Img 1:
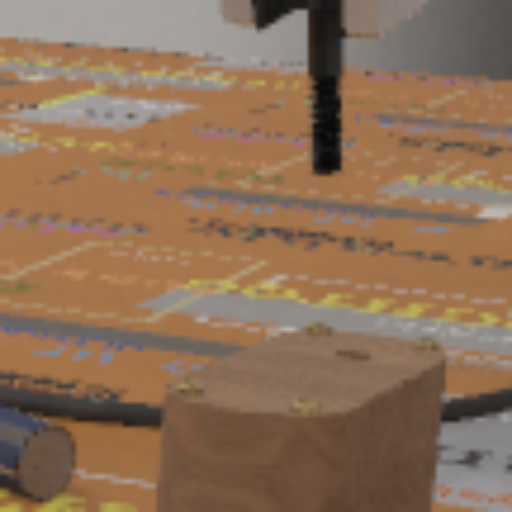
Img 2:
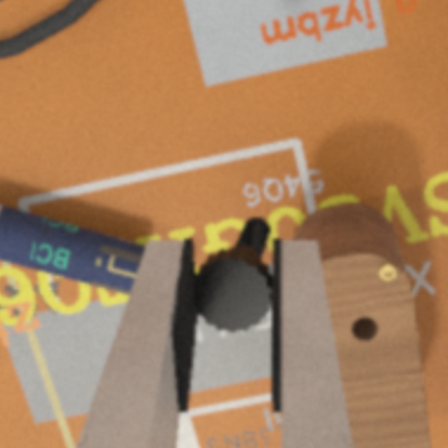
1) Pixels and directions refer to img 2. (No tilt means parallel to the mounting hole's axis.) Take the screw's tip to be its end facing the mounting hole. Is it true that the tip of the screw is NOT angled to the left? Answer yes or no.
yes

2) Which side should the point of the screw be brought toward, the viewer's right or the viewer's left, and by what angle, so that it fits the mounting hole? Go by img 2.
The viewer's left, 6°

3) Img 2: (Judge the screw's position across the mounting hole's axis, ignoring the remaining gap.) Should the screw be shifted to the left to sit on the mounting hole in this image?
No

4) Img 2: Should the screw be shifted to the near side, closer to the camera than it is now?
No

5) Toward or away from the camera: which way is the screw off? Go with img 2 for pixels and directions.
Toward the camera

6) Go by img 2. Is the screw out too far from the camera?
No
